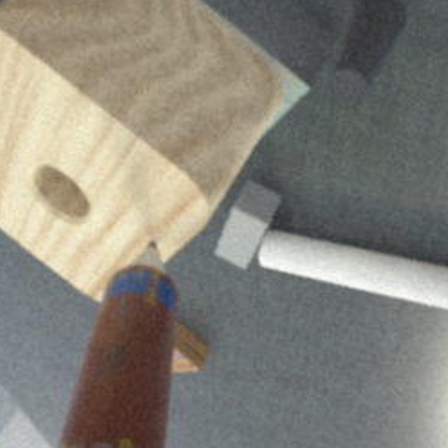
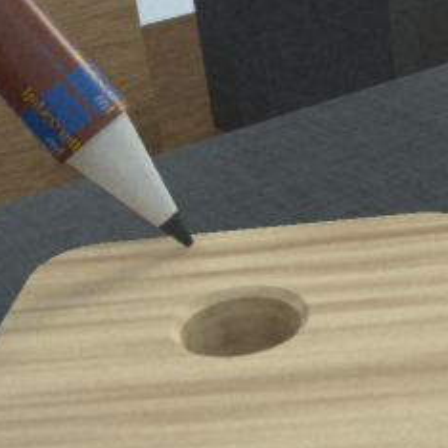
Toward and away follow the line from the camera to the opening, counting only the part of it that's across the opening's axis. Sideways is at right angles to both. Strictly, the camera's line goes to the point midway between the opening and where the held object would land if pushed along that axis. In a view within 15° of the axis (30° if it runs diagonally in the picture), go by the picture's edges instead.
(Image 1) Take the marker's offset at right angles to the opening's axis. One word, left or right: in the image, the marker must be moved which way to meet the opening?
left

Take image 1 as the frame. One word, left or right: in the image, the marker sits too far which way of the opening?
right

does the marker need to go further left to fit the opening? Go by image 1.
yes

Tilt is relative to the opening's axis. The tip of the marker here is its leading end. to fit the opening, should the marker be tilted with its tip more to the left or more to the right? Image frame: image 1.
right

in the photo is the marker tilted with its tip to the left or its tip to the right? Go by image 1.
left

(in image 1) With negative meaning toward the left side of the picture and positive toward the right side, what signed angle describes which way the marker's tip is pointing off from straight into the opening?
-7°

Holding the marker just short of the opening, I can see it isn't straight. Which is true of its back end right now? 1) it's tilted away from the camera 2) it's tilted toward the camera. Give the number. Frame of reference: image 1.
2

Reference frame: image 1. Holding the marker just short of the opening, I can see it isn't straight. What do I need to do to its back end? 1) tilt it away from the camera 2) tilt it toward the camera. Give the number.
1

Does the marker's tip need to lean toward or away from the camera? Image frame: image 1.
It needs to lean toward the camera.
